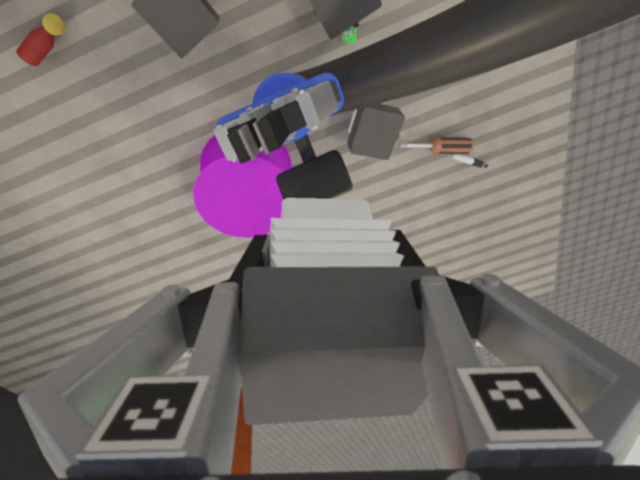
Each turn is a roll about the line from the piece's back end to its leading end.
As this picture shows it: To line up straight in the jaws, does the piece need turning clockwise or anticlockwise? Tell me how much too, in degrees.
anticlockwise, 9°
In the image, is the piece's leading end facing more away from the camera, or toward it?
away
